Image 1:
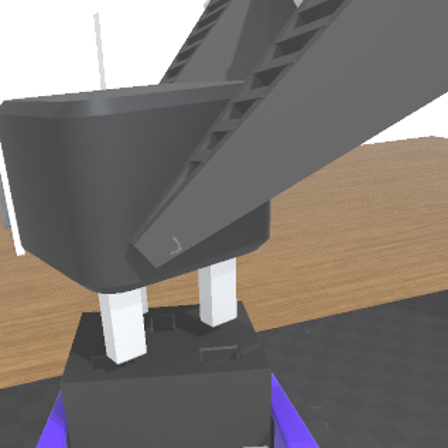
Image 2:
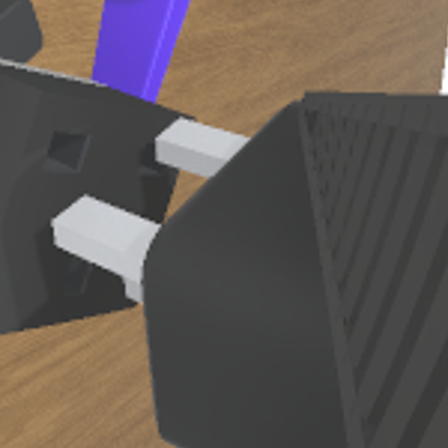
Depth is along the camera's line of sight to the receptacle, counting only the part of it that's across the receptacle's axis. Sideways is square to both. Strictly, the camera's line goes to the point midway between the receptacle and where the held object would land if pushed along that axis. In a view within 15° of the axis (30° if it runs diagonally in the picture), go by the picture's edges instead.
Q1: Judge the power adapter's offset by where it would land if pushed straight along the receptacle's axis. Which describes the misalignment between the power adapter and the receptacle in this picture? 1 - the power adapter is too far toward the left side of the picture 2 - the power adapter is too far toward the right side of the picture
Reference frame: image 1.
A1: 1
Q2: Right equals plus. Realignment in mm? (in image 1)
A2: 2.7 mm
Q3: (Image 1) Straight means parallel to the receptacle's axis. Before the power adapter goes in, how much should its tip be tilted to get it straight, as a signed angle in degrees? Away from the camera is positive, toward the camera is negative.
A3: -2°
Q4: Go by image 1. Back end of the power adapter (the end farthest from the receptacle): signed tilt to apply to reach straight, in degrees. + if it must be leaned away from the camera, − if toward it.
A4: 2°
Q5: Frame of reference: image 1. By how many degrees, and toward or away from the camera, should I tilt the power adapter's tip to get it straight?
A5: 2 degrees, toward the camera.
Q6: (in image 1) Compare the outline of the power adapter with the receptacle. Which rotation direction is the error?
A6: Counterclockwise
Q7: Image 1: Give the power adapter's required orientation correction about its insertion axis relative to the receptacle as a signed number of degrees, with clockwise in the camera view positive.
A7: 32°
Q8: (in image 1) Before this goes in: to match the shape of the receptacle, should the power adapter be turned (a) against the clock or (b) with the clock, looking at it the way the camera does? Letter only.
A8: b
